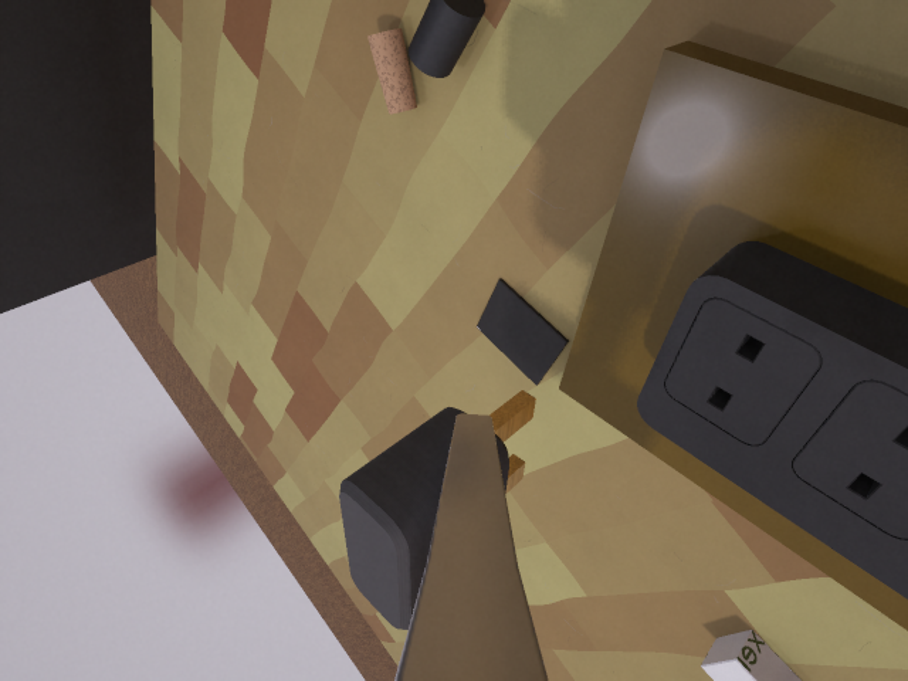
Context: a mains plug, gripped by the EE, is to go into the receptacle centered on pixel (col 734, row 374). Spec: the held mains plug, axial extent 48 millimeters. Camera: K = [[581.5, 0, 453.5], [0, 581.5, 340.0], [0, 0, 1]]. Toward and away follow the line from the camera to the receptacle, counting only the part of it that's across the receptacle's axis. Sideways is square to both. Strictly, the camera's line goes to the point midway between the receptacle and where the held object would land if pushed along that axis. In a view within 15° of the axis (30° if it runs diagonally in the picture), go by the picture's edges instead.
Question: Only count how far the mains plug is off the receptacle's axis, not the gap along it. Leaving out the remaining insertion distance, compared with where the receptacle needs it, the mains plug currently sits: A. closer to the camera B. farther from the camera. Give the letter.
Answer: A
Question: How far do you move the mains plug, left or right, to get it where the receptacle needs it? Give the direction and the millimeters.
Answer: 27.3 mm right
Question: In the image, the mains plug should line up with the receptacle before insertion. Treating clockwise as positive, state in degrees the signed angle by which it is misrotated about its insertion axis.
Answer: -6°
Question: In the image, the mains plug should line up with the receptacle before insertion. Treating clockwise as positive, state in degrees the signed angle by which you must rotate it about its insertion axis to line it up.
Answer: +6°
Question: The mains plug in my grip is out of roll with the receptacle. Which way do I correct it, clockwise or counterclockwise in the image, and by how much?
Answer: Clockwise, by 6°.
